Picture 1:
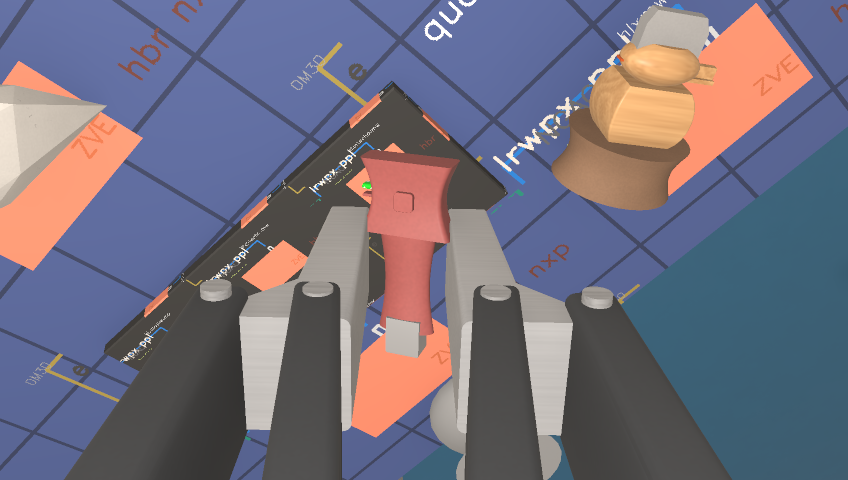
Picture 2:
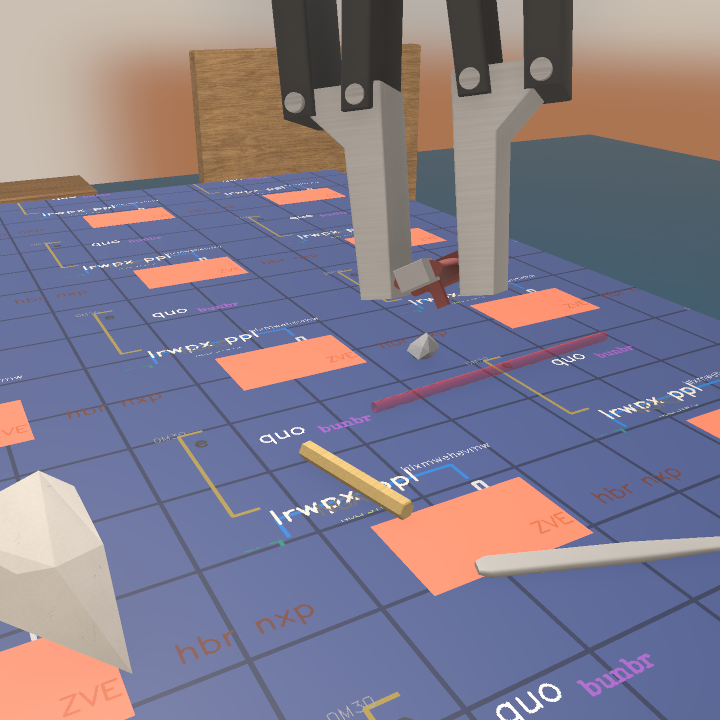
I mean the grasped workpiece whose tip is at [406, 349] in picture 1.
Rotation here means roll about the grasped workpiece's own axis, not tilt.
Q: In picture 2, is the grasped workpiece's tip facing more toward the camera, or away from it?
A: Toward

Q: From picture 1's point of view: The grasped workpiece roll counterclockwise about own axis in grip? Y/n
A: No

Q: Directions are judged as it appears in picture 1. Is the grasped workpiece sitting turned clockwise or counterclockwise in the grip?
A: Clockwise

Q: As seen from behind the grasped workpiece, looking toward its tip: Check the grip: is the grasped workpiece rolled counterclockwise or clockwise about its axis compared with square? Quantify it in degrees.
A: 20 degrees clockwise

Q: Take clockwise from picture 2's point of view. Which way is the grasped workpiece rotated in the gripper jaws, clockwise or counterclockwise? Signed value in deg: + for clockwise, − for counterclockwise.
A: -20
